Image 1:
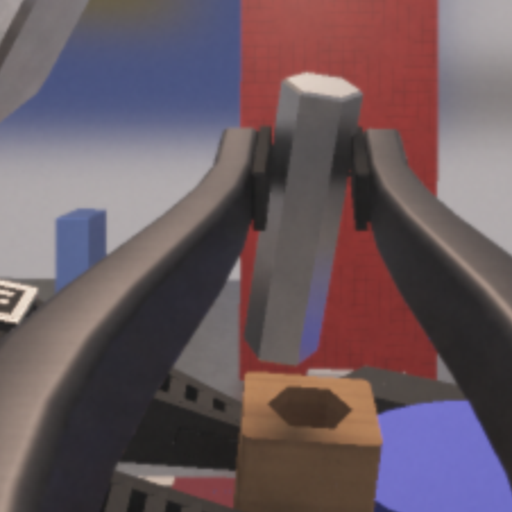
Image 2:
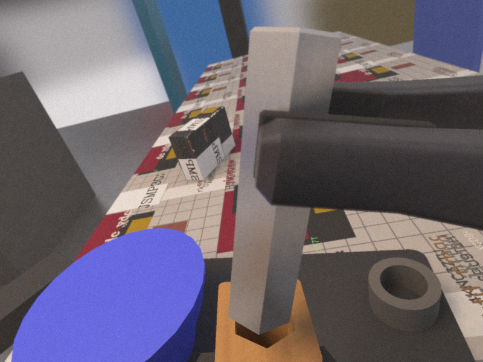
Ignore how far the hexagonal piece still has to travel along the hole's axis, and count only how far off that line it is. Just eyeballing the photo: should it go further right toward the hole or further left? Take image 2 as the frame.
It should go further right.
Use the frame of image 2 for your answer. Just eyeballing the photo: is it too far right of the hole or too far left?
It's too far left.
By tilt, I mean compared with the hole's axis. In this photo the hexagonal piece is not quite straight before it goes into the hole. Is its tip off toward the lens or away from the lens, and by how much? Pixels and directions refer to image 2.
Toward the lens, 3°
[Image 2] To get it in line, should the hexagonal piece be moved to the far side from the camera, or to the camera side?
To the far side from the camera, 6.9 mm.
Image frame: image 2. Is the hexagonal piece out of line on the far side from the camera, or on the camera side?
On the camera side, 6.9 mm.
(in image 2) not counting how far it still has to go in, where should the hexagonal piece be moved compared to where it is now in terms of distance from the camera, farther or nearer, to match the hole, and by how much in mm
farther, 6.9 mm
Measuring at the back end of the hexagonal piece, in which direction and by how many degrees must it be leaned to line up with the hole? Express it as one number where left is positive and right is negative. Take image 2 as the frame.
+6°
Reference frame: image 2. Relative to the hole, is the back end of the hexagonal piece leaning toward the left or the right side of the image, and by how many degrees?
Toward the right side, 6 degrees
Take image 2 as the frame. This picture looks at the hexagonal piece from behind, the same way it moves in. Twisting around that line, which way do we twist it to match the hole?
Counterclockwise.
